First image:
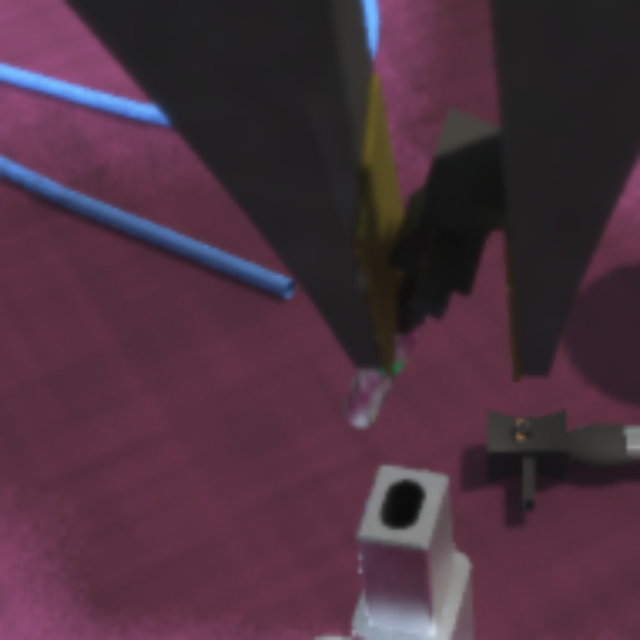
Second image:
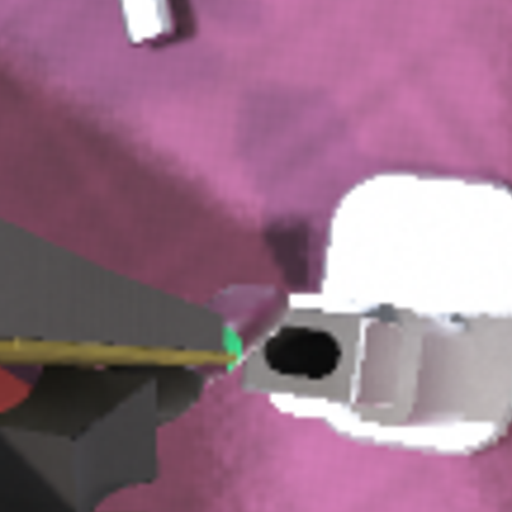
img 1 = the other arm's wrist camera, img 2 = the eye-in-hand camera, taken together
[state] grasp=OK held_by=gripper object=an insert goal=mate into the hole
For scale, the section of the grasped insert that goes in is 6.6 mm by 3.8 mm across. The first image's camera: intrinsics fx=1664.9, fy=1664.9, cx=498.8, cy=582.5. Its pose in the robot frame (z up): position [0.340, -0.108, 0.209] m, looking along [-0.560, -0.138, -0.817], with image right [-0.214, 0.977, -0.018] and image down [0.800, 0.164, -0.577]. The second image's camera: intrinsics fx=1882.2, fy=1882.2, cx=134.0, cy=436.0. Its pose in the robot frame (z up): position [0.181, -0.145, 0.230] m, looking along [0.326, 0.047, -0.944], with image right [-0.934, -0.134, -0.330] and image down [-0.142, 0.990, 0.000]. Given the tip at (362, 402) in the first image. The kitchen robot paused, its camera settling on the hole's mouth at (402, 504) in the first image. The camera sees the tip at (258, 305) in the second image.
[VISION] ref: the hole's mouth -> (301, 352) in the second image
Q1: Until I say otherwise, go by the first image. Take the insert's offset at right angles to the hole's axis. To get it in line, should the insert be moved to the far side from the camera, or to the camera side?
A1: To the camera side, 1.2 mm.
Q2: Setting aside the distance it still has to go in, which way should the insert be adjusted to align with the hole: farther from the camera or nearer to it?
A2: Nearer
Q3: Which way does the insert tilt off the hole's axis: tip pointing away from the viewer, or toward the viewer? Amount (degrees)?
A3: away, 13°
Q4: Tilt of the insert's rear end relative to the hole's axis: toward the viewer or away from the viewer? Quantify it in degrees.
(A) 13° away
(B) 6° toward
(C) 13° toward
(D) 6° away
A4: C
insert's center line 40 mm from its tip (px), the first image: (472, 178)
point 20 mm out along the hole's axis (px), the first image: (390, 389)
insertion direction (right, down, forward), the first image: [0.02, 0.58, 0.82]
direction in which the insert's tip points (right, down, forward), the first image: [-0.31, 0.40, 0.86]
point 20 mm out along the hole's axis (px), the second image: (243, 342)
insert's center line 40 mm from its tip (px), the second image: (32, 471)
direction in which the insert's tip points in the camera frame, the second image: [0.44, -0.34, 0.83]
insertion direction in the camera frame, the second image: [0.33, 0.00, 0.94]
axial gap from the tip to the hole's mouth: 17.1 mm
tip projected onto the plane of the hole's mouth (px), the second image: (307, 317)
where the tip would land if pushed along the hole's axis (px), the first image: (374, 499)
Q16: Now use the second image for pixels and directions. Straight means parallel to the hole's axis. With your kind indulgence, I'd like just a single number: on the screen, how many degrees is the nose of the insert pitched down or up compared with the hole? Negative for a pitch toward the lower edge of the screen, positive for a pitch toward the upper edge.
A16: +20°
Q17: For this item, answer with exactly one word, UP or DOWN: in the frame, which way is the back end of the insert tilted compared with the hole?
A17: DOWN
